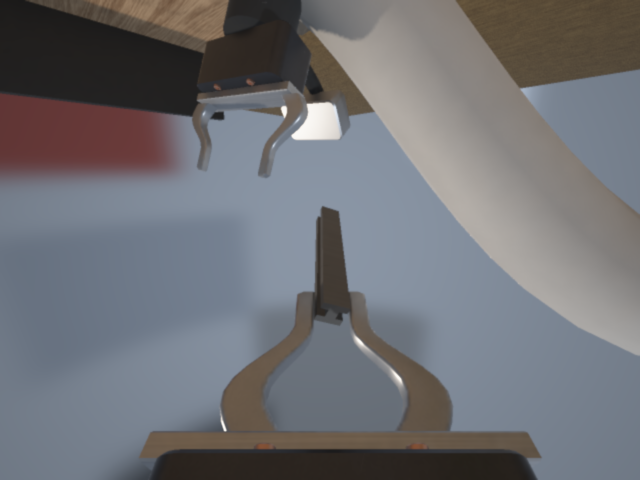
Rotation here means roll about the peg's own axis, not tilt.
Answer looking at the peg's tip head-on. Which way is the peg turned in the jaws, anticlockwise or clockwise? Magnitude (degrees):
20° anticlockwise
